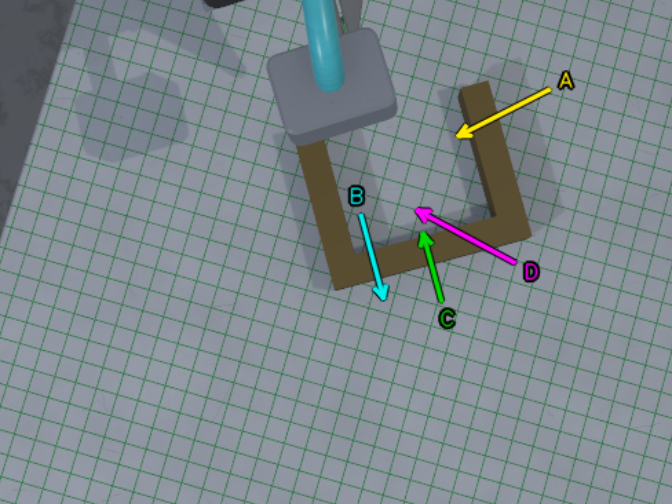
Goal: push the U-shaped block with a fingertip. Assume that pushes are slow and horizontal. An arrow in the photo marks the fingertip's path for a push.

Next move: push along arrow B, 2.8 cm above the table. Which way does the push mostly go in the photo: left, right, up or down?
down

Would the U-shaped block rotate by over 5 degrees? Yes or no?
Yes
